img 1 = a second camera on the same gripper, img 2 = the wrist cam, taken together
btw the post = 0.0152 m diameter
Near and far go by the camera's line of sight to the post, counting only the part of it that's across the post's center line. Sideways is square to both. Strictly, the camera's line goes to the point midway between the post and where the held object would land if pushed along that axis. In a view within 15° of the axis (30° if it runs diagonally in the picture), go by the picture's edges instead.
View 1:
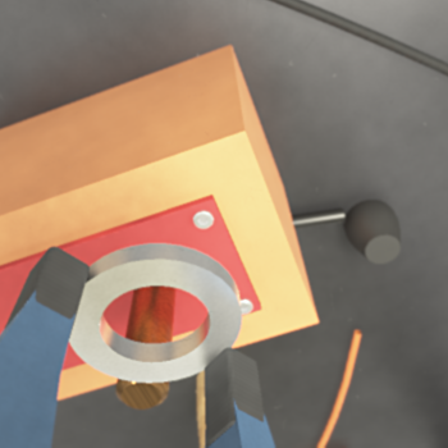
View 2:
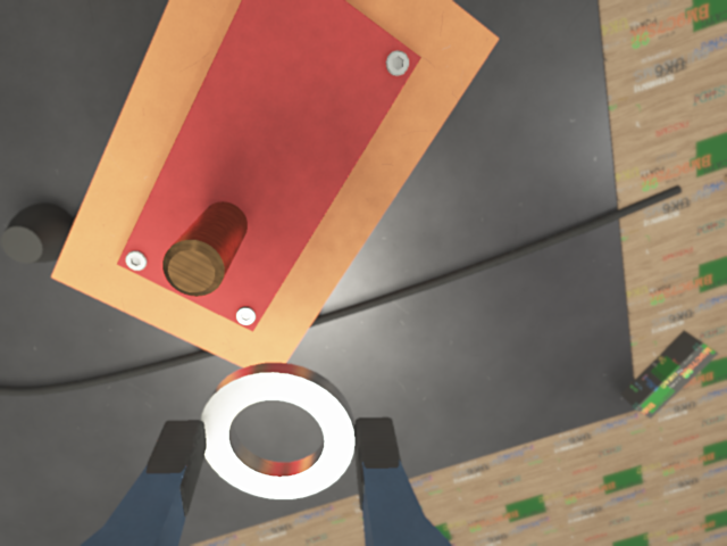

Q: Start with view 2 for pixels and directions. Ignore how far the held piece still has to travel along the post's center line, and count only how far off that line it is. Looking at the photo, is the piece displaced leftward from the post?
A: No
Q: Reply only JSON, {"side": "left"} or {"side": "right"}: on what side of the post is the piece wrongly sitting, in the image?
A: {"side": "right"}
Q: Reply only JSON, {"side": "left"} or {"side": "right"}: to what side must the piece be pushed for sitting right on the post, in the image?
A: {"side": "left"}
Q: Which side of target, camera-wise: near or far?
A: Far.
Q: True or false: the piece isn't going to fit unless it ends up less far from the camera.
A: True
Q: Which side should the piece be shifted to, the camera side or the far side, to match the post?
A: The camera side, 29.5 mm.
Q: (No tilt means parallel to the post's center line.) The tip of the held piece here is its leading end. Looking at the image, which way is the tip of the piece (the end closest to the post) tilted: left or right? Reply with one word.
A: right
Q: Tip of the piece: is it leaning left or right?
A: Right.
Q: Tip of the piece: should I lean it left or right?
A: Left.
